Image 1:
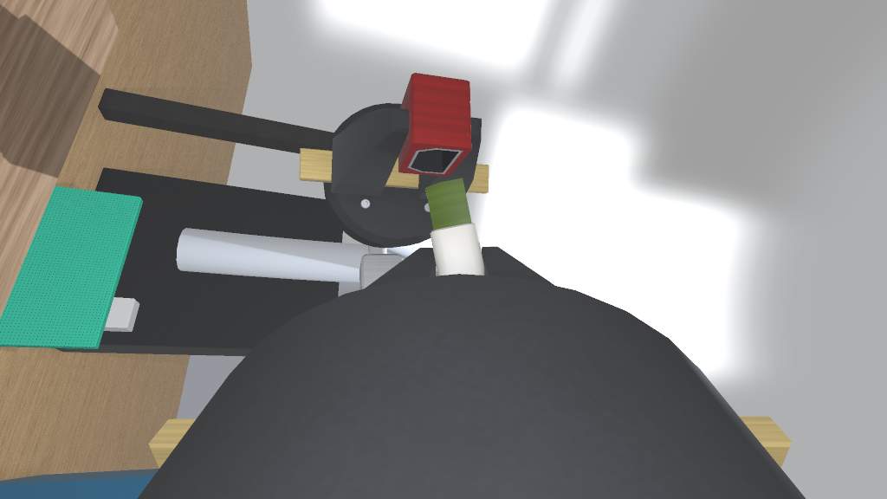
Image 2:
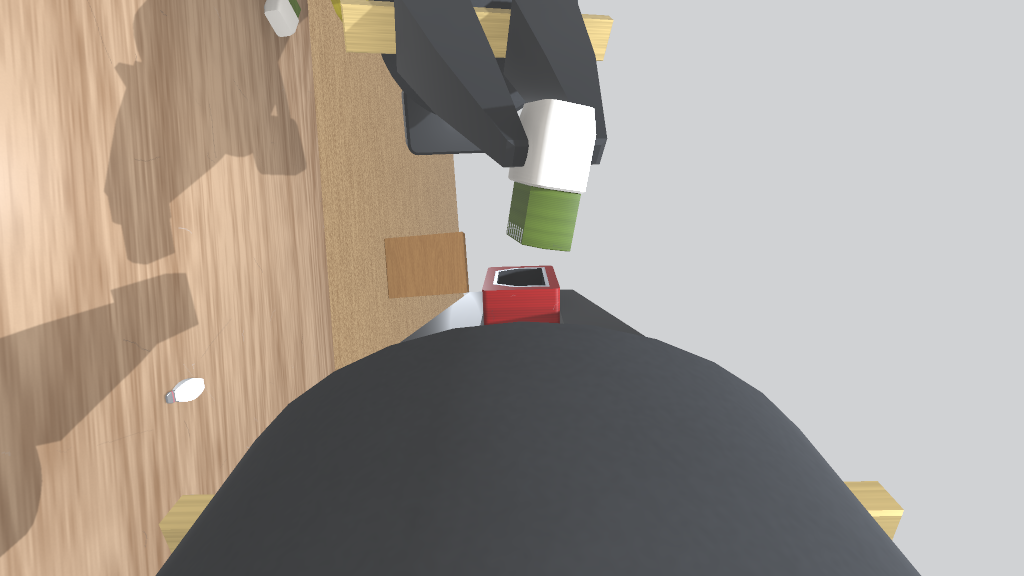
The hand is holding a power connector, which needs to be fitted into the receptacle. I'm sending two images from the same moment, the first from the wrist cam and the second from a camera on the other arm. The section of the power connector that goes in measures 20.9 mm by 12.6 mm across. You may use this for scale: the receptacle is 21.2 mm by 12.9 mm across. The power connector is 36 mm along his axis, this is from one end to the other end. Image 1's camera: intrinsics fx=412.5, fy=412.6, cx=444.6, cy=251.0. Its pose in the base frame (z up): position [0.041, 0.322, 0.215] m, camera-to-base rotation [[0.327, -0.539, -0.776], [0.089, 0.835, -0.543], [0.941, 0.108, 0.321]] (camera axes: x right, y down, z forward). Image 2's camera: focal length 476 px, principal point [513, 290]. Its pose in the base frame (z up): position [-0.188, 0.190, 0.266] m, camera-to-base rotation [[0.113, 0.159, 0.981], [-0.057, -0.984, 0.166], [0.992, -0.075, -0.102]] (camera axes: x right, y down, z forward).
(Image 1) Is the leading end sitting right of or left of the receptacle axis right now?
Right

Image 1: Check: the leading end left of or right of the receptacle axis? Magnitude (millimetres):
4 mm right
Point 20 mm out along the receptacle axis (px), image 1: [432, 217]
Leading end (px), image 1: [444, 189]

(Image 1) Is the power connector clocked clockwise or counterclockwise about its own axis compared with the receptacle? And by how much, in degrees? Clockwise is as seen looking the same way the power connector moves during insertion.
17° counterclockwise

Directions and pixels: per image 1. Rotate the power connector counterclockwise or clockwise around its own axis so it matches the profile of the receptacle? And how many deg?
17° clockwise
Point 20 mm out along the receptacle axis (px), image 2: [518, 205]
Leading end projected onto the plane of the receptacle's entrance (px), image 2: [535, 276]
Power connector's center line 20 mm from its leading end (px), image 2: [547, 168]
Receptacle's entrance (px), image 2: [520, 276]
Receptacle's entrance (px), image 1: [432, 161]

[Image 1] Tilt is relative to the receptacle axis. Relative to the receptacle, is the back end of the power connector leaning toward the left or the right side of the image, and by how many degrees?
Toward the right side, 10 degrees

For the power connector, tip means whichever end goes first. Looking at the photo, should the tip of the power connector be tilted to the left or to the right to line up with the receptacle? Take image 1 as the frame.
To the right.
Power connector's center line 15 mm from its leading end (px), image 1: [452, 230]

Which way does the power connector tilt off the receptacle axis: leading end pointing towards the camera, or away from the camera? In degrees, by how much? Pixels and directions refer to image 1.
3° towards

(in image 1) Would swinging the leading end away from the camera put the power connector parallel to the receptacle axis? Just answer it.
Yes
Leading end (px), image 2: [534, 241]
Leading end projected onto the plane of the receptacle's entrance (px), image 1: [444, 162]
